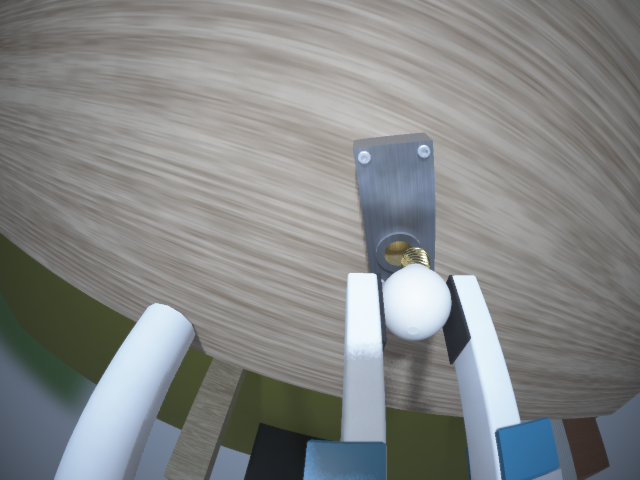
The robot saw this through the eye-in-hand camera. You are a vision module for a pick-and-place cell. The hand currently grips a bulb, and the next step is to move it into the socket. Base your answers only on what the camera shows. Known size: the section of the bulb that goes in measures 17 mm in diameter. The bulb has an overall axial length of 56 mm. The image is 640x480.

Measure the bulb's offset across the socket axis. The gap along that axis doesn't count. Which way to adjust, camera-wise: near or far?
Far.
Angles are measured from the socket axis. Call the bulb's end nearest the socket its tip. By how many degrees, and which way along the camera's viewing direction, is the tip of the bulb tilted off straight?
3° away from the camera
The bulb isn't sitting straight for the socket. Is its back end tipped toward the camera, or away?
Toward
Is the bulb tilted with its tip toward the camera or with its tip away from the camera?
It's tilted 3° with its tip away from the camera.
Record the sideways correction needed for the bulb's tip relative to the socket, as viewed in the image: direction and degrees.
Left, 8°
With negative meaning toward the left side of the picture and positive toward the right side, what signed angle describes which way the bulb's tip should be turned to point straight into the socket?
-8°
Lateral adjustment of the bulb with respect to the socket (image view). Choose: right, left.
Left
